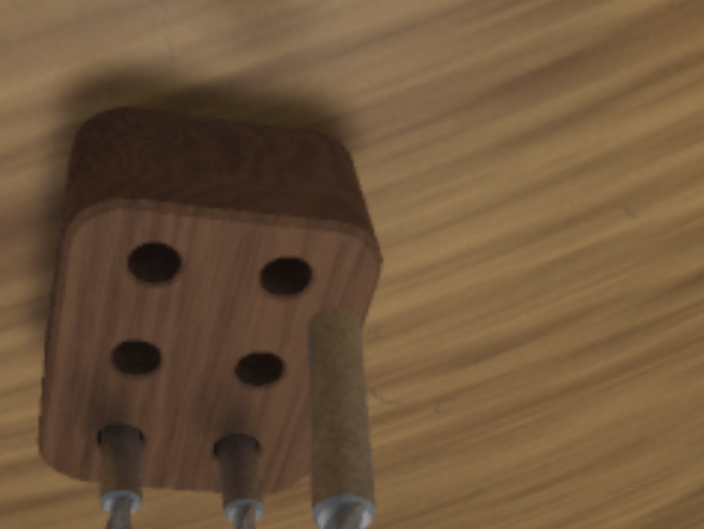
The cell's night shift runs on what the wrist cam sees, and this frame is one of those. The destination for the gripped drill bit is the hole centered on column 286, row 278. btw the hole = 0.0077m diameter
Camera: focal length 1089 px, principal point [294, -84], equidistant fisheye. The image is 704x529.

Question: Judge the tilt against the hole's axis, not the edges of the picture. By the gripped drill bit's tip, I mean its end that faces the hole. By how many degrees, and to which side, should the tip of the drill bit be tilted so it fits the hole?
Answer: 7° to the left
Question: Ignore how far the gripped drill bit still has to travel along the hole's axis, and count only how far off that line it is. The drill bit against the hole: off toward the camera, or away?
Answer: toward the camera
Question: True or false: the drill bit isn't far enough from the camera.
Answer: True
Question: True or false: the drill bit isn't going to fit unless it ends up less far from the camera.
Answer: False
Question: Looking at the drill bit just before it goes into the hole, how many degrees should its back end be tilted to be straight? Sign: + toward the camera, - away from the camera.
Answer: -2°
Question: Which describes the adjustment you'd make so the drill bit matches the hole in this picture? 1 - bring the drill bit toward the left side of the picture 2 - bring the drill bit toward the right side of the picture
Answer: 1
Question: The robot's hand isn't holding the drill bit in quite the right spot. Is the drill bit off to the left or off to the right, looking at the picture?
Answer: It's off to the right.
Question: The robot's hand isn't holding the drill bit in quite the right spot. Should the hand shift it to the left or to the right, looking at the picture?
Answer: It should shift it to the left.
